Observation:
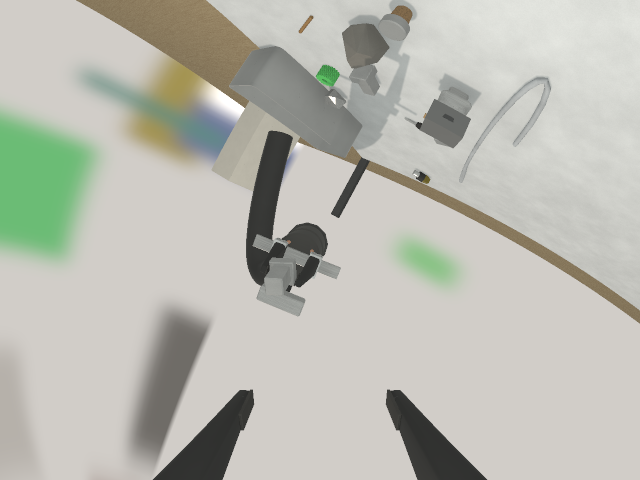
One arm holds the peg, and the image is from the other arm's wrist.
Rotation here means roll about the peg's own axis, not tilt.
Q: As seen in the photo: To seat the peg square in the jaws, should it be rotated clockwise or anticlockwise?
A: Clockwise
